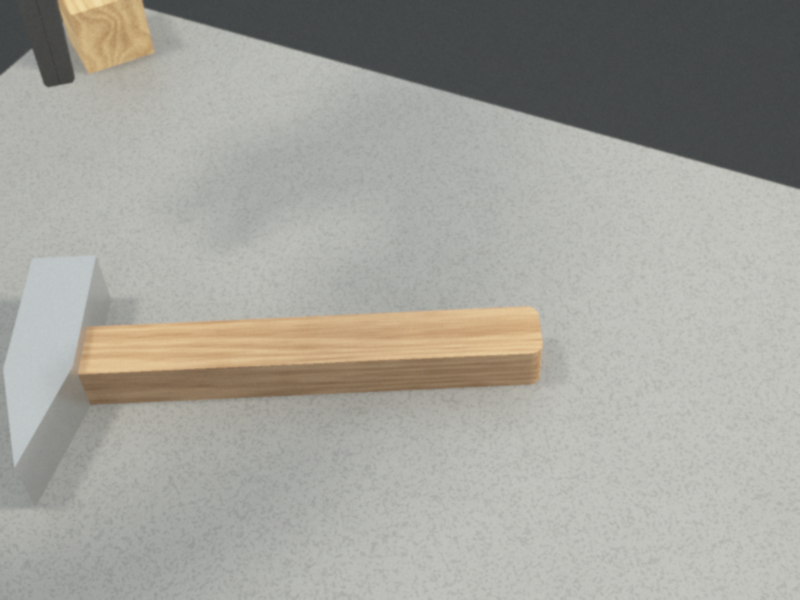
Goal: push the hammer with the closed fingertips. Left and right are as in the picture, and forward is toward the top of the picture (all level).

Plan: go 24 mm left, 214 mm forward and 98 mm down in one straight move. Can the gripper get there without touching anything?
No
